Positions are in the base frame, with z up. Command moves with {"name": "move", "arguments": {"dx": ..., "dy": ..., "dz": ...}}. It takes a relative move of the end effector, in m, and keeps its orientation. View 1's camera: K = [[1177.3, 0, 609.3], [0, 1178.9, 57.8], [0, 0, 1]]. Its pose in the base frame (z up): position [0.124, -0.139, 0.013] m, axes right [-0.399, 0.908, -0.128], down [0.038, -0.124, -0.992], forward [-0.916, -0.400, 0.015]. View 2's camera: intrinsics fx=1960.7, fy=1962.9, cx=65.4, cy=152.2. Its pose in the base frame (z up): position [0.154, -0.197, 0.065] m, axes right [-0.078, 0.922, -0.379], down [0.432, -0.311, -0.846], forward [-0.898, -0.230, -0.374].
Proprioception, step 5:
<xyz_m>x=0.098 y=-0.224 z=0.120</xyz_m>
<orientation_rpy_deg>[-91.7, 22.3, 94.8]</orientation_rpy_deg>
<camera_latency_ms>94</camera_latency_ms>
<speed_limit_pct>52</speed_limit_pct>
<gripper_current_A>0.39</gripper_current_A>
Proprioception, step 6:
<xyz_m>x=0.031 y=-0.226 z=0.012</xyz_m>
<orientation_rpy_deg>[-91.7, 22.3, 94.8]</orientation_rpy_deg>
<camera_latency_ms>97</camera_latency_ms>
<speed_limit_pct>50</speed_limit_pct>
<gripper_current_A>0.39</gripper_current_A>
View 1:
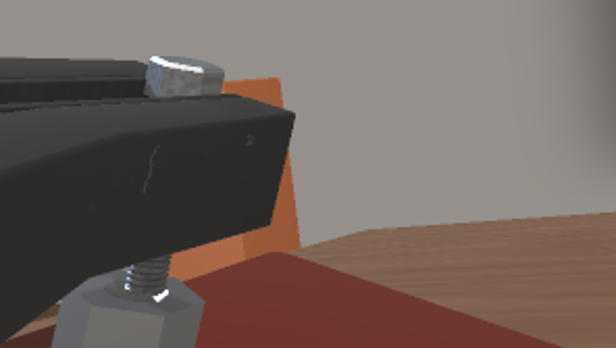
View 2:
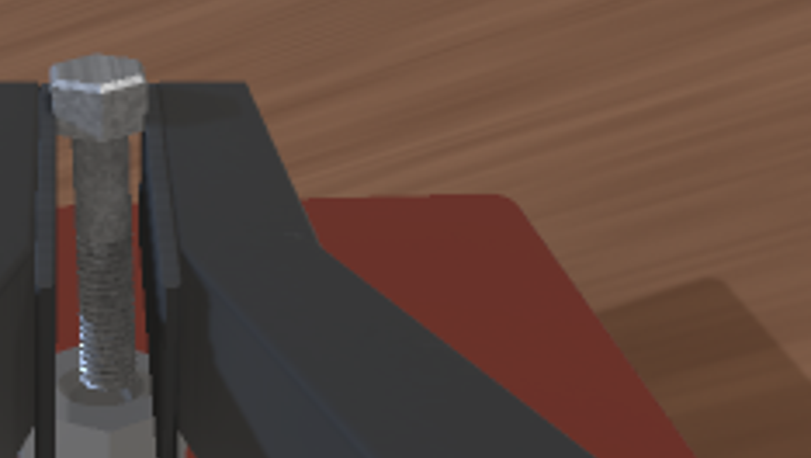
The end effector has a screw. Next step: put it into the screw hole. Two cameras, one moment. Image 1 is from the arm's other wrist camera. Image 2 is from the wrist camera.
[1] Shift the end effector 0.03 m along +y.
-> {"name": "move", "arguments": {"dx": 0.000, "dy": 0.030, "dz": 0.000}}
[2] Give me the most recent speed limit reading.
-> 50%
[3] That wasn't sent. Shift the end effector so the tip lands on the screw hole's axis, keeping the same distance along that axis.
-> {"name": "move", "arguments": {"dx": 0.000, "dy": -0.001, "dz": 0.000}}
